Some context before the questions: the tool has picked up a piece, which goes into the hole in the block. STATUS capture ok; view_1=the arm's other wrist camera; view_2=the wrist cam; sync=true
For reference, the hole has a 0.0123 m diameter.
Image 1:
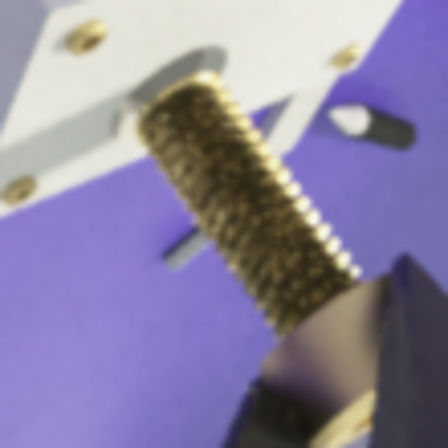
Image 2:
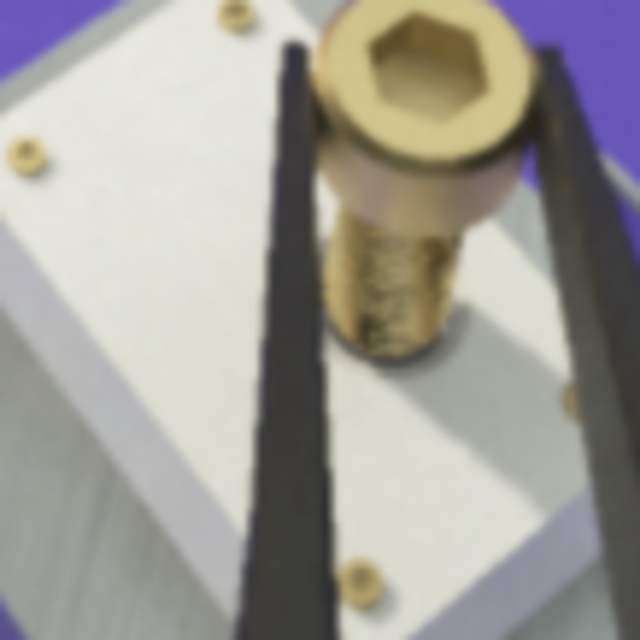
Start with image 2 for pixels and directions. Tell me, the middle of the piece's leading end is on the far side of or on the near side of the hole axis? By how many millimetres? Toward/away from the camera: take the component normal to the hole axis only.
1 mm to the near side

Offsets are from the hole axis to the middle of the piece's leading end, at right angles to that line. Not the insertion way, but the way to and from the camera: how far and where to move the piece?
1 mm farther from the camera

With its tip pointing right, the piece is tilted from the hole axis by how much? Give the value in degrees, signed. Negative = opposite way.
-1.8

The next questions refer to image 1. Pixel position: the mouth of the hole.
(170, 93)

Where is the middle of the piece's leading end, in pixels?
(175, 103)

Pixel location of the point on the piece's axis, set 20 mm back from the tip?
(274, 244)

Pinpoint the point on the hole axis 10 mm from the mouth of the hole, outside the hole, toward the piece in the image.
(220, 160)

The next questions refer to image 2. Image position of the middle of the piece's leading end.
(386, 298)

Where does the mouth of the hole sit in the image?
(385, 296)

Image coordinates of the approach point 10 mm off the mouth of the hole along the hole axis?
(390, 248)

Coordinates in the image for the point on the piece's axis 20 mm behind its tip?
(404, 196)

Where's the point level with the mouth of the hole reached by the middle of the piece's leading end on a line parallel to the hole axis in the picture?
(385, 306)

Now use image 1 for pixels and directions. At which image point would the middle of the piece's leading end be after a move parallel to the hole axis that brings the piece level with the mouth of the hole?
(166, 92)

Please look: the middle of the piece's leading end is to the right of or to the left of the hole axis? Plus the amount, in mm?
0 mm

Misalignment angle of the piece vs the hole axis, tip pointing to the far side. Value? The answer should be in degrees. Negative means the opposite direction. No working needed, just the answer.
-0.6
